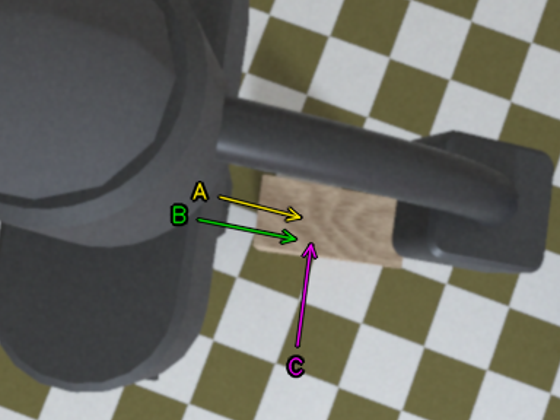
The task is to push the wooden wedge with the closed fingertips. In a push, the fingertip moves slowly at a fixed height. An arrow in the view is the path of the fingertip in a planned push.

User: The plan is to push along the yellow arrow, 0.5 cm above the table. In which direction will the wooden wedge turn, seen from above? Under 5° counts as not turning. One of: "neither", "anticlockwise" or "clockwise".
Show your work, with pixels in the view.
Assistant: The push goes from (219, 197) to (299, 217).
In the view, it goes mostly right.
The center of mass is at (315, 221).
The push's line passes through the center of mass.
Pushing right, through the center of mass, slides it with almost no turn.
Answer: neither
